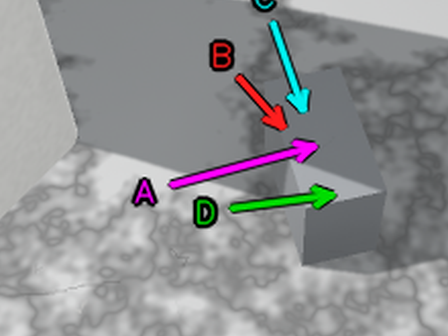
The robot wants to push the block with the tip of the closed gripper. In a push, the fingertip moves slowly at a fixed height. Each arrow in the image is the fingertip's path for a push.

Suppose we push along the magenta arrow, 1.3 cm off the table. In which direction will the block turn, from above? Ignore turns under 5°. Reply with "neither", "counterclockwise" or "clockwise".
clockwise
